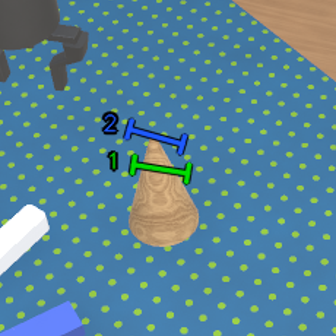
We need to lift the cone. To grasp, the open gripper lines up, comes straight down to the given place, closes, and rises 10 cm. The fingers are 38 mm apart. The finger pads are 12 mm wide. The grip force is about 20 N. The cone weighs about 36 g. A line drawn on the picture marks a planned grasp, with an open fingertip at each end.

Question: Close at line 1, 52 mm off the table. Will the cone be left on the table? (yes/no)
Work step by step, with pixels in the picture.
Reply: Open fingertips: (133, 164) and (187, 173)
Way in: clear.
The fingers overlap it by 34 mm from their tips.
Width at the pads: 20 mm
Once gripped, the pads press on it about 15° from head-on.
Weight: about 36 g
Center of mass: (161, 198), 1 mm horizontally from the middle of where it's gripped
The pads can hold that.
Answer: no
